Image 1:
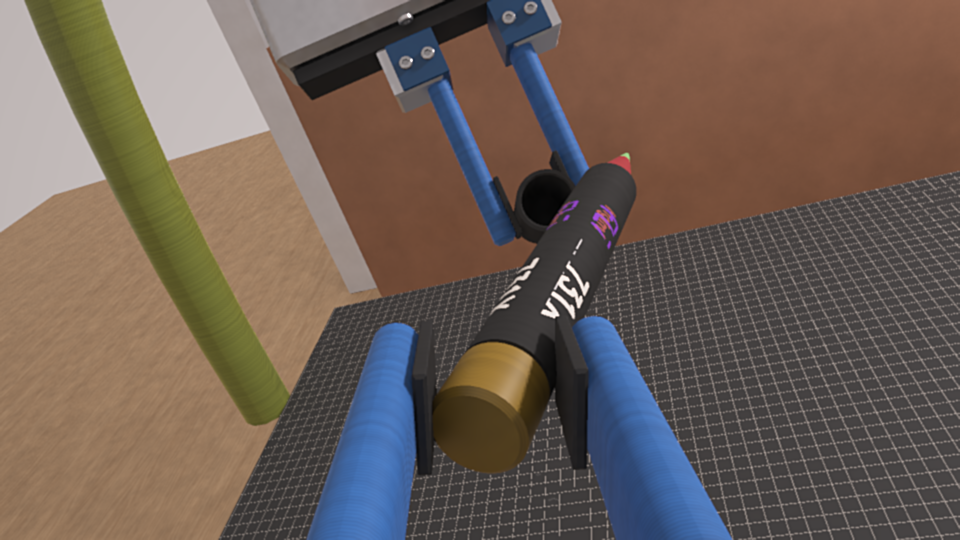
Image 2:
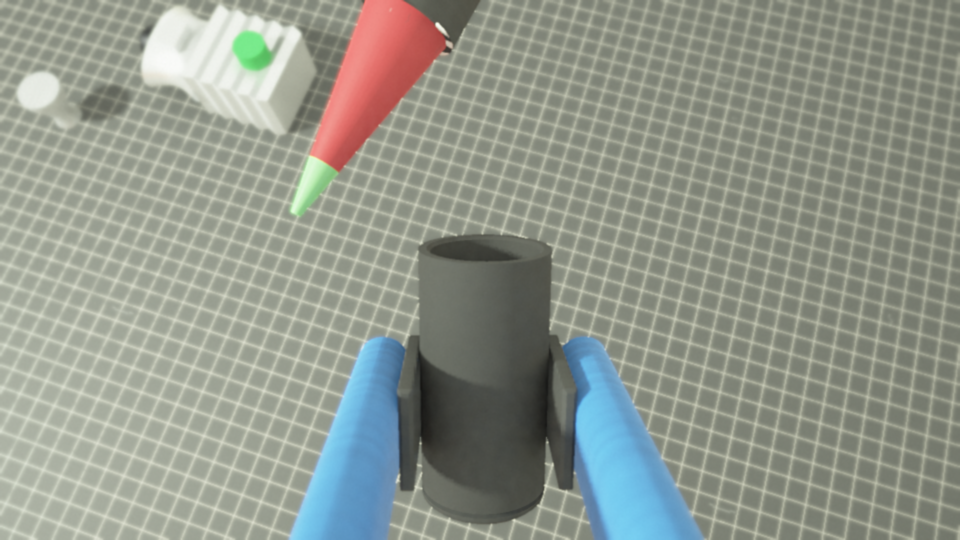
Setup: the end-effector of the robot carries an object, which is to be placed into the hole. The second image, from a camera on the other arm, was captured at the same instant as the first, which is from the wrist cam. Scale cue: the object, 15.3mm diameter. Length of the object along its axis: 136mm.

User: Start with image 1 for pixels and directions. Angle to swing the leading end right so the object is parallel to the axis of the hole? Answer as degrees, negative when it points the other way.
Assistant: -18

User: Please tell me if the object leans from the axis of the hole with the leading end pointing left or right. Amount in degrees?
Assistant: Right, 18°

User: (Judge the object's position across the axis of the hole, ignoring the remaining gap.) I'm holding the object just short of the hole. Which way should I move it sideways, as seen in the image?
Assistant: Left.

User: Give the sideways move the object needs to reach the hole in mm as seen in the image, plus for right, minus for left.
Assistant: -23.7 mm

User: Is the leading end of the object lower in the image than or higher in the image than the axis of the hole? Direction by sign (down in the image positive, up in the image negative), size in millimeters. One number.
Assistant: -12.8

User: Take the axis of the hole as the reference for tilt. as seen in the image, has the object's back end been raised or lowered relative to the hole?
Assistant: it's been lowered.

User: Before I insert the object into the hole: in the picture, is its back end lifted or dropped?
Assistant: Dropped
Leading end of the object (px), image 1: (626, 155)
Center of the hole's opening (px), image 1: (547, 200)
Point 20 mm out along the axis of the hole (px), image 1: (552, 188)
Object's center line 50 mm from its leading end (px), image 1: (594, 214)
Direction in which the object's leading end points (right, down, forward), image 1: [0.33, -0.42, 0.84]
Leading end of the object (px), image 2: (295, 214)
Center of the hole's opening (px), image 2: (485, 247)
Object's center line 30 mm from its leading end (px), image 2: (399, 35)
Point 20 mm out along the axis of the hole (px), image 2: (486, 107)
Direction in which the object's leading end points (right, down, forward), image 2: [-0.47, 0.87, -0.11]
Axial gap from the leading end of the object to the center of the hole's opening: 5.3 mm
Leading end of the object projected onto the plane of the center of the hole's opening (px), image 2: (297, 251)
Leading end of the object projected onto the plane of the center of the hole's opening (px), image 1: (623, 159)
